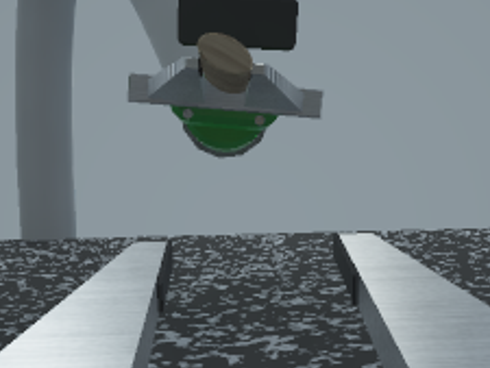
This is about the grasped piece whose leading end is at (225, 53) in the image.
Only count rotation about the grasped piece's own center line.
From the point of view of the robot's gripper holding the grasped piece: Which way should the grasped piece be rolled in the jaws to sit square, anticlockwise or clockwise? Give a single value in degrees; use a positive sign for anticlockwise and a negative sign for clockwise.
-23
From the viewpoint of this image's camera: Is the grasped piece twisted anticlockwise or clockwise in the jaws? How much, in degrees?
clockwise, 23°
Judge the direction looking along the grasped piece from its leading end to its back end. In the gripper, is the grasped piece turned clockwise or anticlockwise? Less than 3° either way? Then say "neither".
clockwise
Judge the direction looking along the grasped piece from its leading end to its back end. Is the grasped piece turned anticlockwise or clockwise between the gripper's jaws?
clockwise
